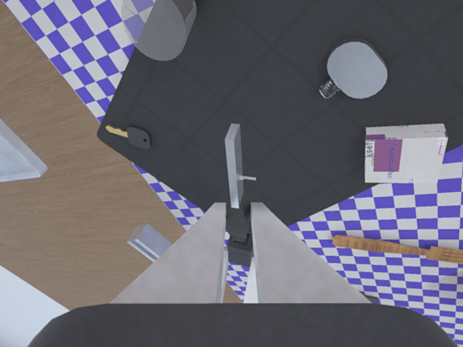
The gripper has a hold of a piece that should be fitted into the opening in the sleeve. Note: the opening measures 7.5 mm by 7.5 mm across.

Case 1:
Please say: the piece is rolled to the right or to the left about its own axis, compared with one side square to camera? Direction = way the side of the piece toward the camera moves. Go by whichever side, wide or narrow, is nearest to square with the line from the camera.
left

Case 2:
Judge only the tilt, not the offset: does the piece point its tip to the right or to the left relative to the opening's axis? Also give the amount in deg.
2° right

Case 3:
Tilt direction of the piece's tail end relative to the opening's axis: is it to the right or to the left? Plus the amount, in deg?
2° left

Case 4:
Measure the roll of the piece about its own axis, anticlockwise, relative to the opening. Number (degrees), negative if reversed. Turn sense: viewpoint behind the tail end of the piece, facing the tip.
+2

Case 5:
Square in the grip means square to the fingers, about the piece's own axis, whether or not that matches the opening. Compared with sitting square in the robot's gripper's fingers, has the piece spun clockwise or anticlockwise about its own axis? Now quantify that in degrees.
13° clockwise

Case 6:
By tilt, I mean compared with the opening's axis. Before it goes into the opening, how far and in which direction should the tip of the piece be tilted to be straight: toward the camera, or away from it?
7° away from the camera

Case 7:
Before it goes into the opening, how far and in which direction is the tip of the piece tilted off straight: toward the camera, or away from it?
7° toward the camera

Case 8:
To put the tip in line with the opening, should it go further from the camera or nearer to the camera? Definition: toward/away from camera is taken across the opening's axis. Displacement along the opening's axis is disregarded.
further

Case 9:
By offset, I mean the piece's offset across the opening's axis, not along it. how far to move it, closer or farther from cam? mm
farther, 5.6 mm

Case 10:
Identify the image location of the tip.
[240, 236]

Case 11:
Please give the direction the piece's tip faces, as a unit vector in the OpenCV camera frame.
[0.06, 0.72, 0.69]

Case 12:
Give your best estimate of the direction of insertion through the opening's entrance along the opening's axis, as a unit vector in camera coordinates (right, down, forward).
[0.03, 0.63, 0.78]

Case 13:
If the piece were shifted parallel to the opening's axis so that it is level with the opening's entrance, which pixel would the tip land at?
[240, 246]

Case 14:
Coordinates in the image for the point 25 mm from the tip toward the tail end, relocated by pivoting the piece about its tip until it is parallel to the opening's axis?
[240, 211]
